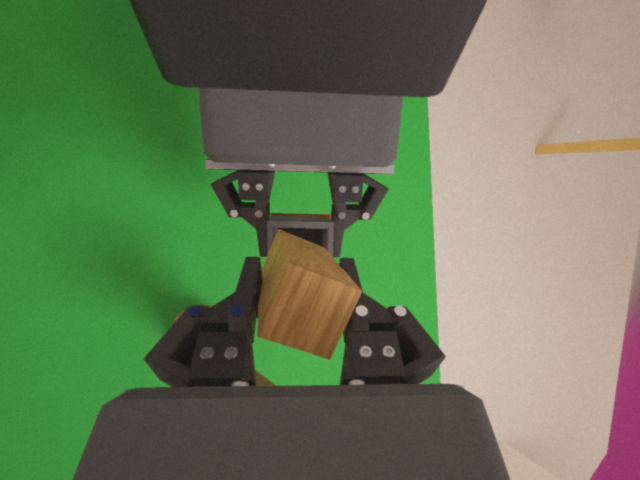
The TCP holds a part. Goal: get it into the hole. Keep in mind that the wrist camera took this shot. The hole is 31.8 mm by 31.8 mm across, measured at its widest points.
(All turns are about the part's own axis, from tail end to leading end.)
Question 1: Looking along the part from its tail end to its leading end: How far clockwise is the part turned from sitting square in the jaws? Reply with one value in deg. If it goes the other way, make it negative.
22
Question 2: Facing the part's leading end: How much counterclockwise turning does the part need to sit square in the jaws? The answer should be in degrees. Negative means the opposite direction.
-22
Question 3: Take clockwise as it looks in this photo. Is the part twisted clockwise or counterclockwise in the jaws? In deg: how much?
clockwise, 22°
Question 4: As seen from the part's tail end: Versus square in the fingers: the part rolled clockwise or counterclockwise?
clockwise
